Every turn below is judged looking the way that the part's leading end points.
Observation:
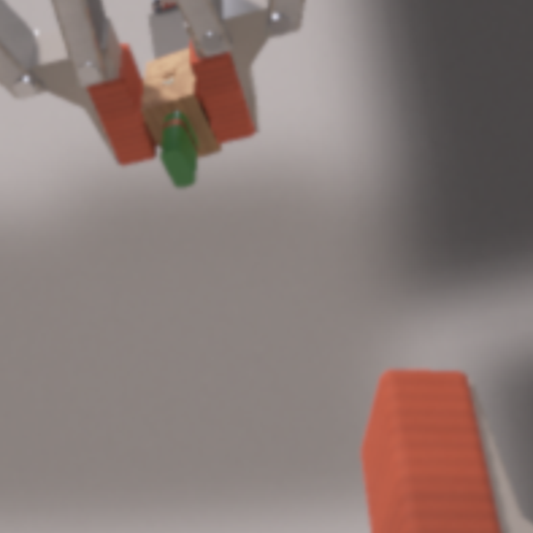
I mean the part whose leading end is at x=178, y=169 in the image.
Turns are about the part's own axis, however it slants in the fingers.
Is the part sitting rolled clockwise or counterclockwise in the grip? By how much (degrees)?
clockwise, 6°
